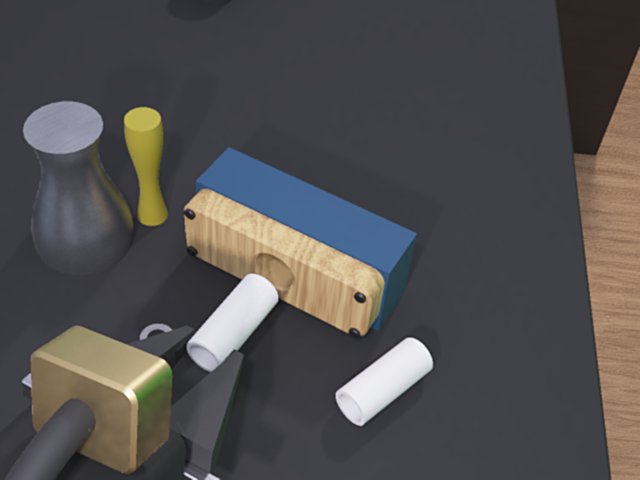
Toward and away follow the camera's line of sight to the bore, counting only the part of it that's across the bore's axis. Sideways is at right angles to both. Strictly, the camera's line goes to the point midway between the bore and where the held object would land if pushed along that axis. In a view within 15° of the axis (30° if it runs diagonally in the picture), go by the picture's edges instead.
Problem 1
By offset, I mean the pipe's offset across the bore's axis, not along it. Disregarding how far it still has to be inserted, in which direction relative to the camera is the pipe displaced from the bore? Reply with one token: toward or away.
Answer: toward

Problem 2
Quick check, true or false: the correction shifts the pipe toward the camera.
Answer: False
